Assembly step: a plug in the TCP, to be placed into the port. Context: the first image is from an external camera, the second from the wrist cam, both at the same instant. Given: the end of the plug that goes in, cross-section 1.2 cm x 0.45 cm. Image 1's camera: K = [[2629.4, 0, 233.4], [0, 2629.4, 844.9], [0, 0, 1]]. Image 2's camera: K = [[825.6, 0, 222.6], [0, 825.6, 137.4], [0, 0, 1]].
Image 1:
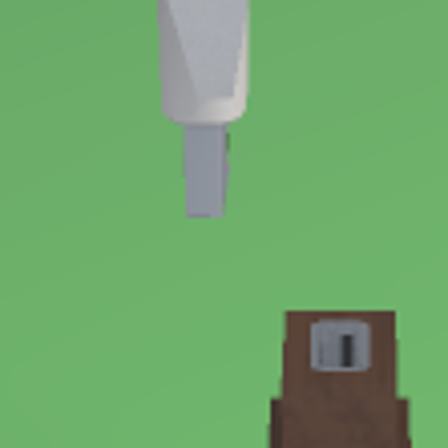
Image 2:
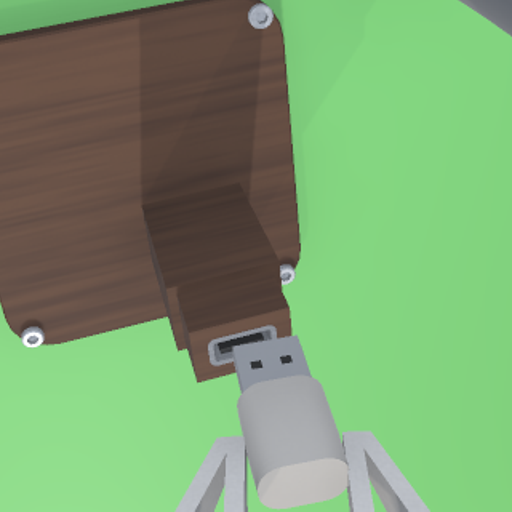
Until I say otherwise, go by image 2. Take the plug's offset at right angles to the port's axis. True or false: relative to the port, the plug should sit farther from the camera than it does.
True
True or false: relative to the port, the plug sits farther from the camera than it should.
False
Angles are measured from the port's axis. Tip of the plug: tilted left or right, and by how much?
Right by 5°
